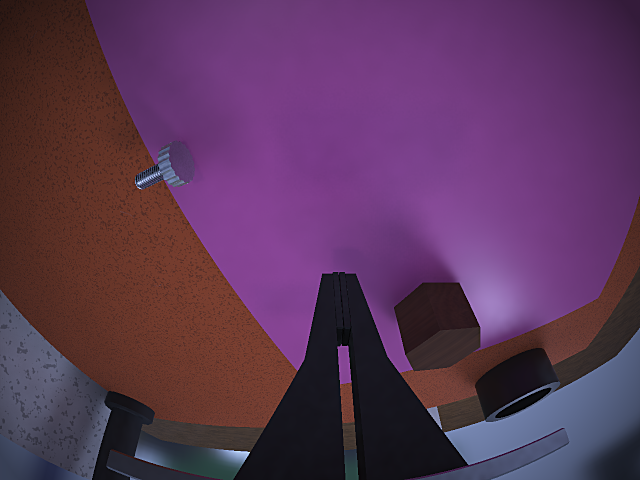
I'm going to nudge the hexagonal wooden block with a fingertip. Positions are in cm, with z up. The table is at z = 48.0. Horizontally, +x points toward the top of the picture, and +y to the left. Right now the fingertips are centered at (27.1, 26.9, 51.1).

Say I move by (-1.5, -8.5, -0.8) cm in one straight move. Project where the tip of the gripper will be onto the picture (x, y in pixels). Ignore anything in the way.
(489, 284)

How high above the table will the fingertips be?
2.3 cm

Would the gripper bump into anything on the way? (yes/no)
no
